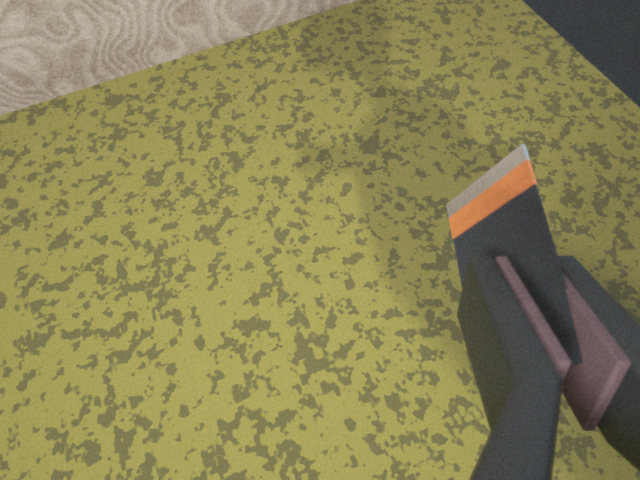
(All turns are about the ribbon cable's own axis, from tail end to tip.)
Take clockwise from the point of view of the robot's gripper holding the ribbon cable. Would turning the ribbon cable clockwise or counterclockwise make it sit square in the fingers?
Counterclockwise
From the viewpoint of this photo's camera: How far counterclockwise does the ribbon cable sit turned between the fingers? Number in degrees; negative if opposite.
-23
